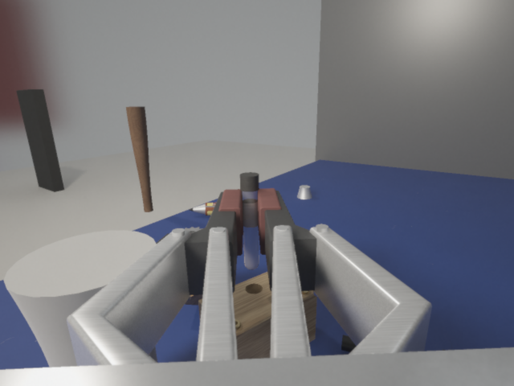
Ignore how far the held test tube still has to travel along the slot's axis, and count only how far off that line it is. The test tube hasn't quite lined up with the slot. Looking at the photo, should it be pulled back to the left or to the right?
It should be pulled back to the right.
